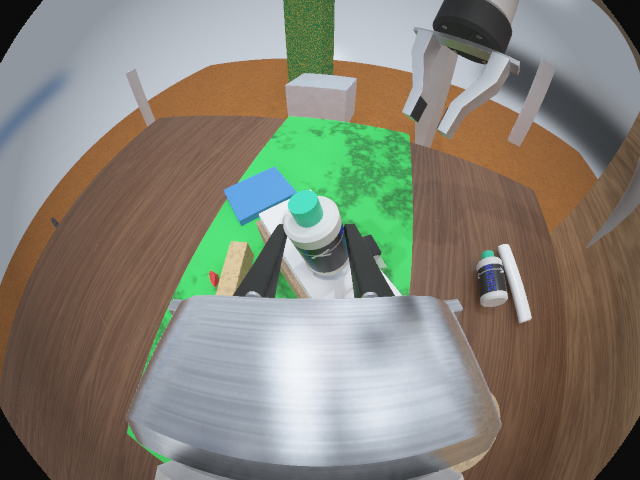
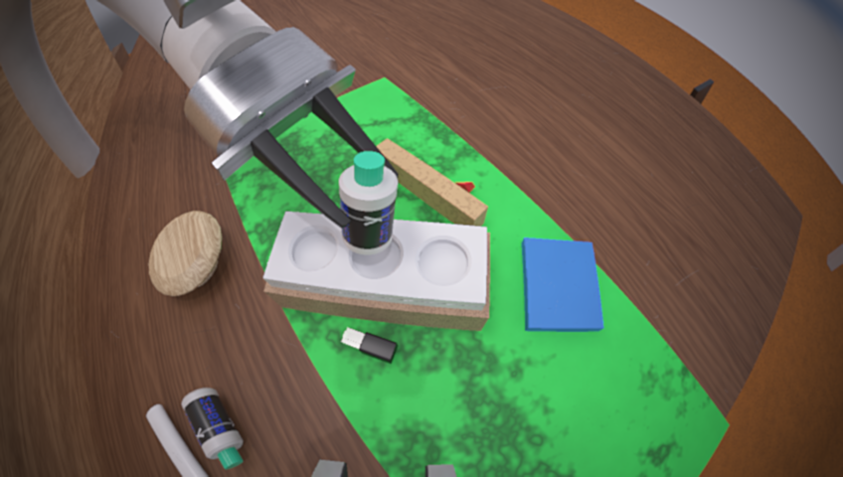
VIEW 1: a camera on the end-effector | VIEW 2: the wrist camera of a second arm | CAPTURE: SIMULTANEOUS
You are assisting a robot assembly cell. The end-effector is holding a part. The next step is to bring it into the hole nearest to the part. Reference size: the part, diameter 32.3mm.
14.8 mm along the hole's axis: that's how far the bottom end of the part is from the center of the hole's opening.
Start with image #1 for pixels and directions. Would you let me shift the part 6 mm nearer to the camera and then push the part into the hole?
No. That move goes the wrong way. Swing the part's rear end 14° to the right, pivoting on its bottom. Shift the part 6 mm further from the camera. Then slide it straight in.
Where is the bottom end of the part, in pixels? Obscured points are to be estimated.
[329, 256]
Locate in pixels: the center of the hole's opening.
[329, 258]
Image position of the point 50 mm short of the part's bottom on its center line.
[308, 214]
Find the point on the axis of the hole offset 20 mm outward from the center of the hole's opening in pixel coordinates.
[329, 245]
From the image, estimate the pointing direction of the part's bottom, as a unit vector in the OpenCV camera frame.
[0.25, 0.53, 0.81]
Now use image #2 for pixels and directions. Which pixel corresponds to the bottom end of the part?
[366, 237]
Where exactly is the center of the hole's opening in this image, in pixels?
[375, 253]
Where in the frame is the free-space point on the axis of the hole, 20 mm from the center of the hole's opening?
[371, 238]
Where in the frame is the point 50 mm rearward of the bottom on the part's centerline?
[368, 175]
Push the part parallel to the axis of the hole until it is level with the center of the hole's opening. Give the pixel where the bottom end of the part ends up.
[370, 248]
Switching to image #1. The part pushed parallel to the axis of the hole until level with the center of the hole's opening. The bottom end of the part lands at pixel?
[328, 265]
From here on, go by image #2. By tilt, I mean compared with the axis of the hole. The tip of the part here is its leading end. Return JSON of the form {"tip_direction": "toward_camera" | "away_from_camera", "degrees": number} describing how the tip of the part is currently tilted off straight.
{"tip_direction": "toward_camera", "degrees": 9}
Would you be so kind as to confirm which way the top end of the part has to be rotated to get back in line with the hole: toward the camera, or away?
Toward
